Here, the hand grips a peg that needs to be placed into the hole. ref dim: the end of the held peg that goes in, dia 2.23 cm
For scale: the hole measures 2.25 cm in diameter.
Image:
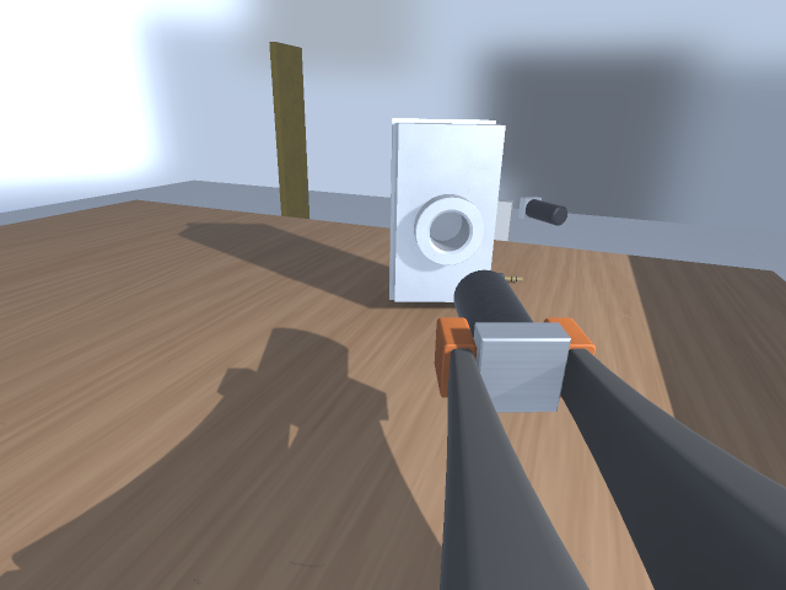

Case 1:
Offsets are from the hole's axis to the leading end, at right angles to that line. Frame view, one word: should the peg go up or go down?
up
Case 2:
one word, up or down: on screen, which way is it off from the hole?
down
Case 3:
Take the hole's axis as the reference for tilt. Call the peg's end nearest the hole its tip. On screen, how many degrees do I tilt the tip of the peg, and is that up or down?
2°, down
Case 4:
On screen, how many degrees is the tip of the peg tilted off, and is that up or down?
2°, up
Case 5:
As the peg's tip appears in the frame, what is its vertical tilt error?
Tip tilted up
